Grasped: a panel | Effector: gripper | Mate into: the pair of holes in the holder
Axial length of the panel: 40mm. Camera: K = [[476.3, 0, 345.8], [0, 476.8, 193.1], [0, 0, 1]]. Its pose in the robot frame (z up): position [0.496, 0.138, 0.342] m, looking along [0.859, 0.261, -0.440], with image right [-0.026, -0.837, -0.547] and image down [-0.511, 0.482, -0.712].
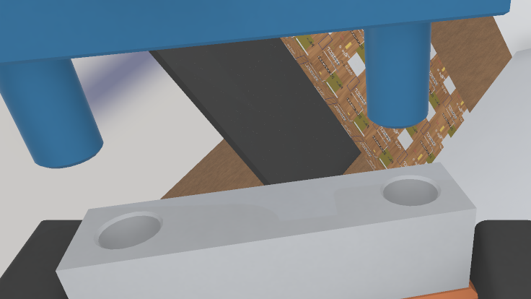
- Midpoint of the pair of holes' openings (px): (275, 208)
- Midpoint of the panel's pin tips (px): (238, 135)
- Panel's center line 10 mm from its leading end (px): (221, 57)
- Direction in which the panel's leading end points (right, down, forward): [0.06, 0.83, 0.56]
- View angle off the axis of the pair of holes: 58°
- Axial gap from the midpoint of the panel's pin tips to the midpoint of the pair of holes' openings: 13.2 mm
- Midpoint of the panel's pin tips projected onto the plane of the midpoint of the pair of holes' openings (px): (254, 221)
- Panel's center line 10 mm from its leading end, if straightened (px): (223, 56)
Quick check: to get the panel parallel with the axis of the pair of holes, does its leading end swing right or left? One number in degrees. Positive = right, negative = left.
-1
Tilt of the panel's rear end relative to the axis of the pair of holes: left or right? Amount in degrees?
1° left
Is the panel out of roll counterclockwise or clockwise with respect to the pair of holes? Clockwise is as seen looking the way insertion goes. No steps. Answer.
Clockwise
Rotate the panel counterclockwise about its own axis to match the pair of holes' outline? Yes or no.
Yes
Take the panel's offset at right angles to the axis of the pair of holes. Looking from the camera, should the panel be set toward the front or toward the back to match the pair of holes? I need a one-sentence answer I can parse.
It should be set toward the back.
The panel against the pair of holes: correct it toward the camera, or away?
away
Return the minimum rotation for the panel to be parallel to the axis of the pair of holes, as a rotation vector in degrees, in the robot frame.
[1, 3, 2]
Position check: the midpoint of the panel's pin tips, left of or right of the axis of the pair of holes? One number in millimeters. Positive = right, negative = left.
-3.2
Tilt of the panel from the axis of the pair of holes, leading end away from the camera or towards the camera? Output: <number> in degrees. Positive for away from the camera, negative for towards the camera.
3
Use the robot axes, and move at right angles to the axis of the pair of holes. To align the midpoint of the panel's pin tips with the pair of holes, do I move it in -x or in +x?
+x
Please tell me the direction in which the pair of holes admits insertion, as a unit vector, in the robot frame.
[0.00, 0.50, -0.86]
